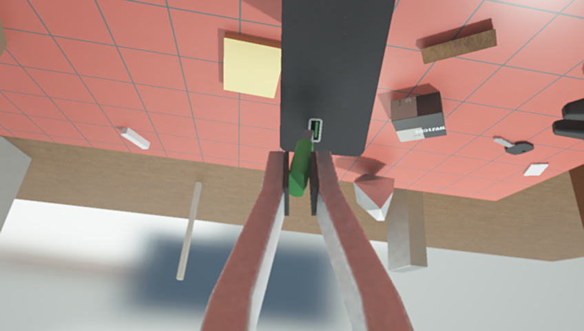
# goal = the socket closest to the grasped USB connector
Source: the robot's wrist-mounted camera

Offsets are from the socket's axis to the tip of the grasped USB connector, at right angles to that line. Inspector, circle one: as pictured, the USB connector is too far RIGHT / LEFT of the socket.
Left
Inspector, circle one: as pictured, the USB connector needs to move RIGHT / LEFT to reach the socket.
Right
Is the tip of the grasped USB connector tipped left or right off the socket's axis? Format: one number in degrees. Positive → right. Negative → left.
6.8
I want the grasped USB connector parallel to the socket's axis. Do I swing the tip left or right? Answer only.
Left
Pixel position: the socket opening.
[314, 130]
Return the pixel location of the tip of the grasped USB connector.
[308, 139]
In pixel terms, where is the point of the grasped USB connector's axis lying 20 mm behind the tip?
[302, 163]
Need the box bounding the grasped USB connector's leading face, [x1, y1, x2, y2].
[304, 129, 313, 149]
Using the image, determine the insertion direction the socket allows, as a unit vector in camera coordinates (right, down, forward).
[0.08, -0.62, 0.78]
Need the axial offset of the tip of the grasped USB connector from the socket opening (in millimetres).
9 mm
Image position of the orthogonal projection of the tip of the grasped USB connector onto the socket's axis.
[314, 140]
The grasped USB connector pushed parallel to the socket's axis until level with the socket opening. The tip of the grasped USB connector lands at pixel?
[309, 130]
